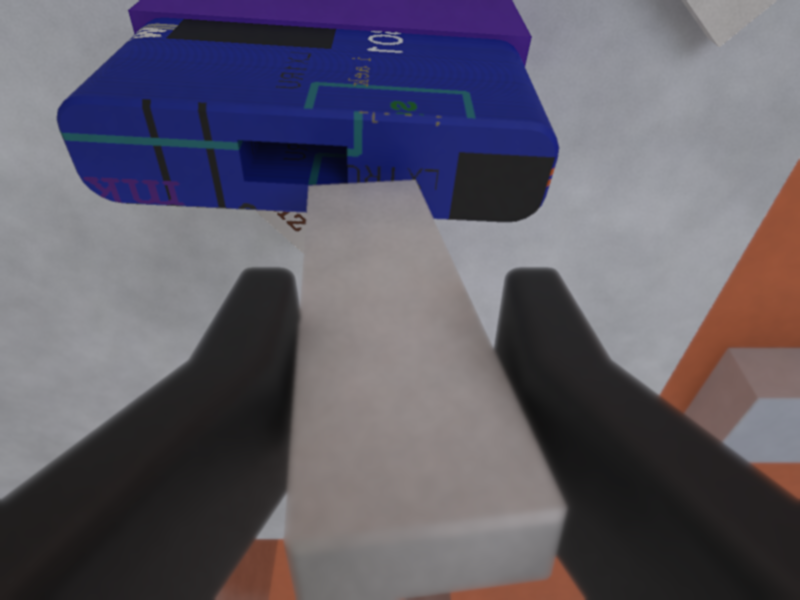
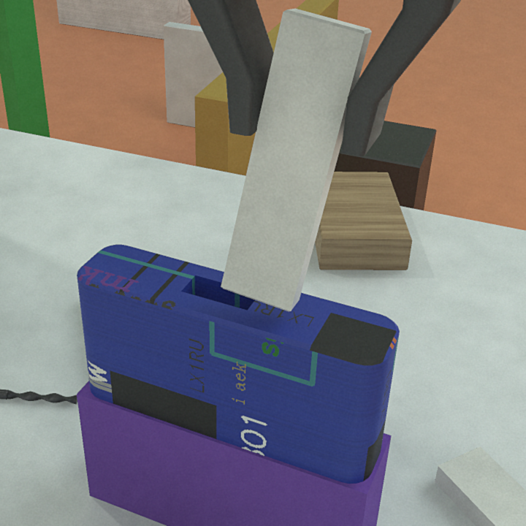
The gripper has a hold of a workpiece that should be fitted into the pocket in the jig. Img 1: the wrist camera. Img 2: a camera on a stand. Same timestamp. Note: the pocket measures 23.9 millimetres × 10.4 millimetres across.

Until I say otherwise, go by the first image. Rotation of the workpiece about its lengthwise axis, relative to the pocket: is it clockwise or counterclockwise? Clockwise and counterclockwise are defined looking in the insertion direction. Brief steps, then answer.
Across its tip, its midline runs from (314, 205) to (411, 200)
Matched to the pocket, that would run from (314, 202) to (411, 202)
So it's rolled about 4° counterclockwise
So: Counterclockwise

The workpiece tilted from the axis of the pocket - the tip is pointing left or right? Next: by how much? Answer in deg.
Left, 4°

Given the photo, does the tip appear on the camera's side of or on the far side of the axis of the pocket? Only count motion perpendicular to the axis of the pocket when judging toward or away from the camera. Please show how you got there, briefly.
The first image: tip at (363, 202), pocket at (294, 164)
The second image: tip at (259, 295), pocket at (220, 292)
Let g be the gap along the axis, d the offset away from the first image's camera, and s the offset to the right in the first image
s ≈ 16.5 mm
In the first image it looks 3.3 mm out along the axis: 0.52 g + 0.84 d - 0.11 s = 3.3
In the second image it looks -0.9 mm out along the axis: 0.81 g - 0.47 d - 0.34 s = -0.9
Solving: g = 6.9 mm, d = 1.8 mm
So: Far side

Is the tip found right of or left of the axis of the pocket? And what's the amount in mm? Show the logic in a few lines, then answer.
Tip at (363, 202), pocket at (294, 164)
Gap along the axis ≈ 6.9 mm
Pushed straight in, it lands at (364, 186)
Its miss has a component of 73.2 px right
Scale that way ≈ 4.44 px/mm
Offset = 73.2 / 4.44 = 16.5 mm
So: Right, 16.5 mm

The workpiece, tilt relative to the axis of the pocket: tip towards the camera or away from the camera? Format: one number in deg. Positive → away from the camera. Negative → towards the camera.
14
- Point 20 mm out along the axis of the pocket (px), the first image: (280, 216)
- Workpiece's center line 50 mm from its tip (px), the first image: (386, 329)
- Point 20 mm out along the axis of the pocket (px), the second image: (220, 240)
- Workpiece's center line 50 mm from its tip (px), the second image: (297, 143)
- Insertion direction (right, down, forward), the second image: [-0.03, 0.83, 0.55]
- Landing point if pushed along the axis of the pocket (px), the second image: (259, 312)

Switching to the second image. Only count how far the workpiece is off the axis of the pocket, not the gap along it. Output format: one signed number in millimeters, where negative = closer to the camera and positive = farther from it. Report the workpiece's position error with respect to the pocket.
-10.8

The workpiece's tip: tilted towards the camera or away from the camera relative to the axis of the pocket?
Towards

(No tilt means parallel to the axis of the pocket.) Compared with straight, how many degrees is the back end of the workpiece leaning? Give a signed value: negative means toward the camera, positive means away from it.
+10°
